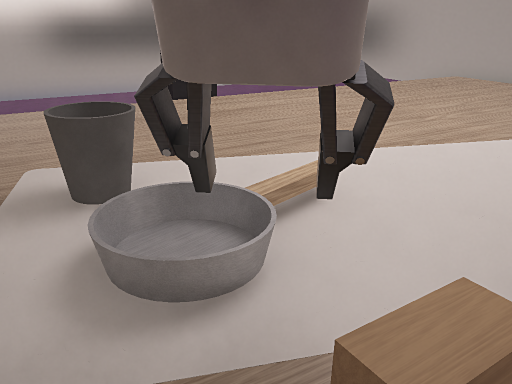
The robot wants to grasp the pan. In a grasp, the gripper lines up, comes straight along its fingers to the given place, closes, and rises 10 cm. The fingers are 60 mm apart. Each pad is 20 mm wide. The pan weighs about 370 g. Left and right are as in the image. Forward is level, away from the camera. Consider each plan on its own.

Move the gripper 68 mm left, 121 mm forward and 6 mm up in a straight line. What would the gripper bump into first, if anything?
Nothing

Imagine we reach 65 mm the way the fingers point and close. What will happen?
It swings in the fingers, since they grip too far from its center of mass.
